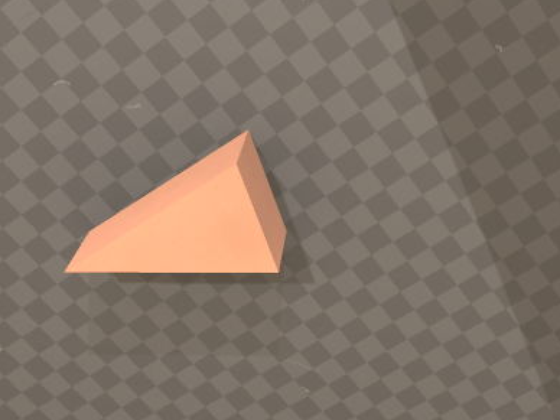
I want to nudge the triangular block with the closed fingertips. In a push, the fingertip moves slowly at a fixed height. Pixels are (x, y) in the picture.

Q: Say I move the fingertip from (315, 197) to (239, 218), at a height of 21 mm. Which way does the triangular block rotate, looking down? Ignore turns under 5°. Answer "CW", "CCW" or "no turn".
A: no turn
